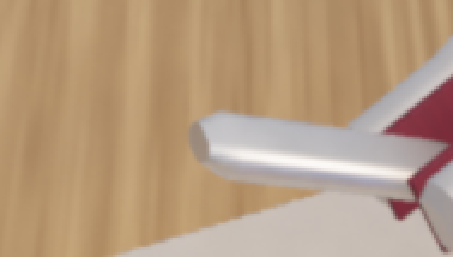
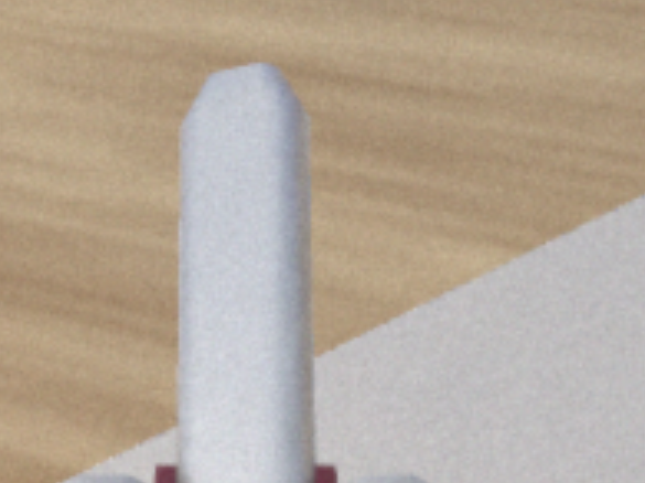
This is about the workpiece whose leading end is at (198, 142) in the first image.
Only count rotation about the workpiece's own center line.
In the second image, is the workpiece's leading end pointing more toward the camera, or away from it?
away
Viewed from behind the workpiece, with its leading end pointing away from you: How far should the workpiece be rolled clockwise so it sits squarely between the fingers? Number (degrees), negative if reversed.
24
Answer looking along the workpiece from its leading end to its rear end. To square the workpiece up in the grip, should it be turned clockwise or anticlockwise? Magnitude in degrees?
anticlockwise, 24°
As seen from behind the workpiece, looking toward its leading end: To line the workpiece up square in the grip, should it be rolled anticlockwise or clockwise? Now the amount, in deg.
clockwise, 24°
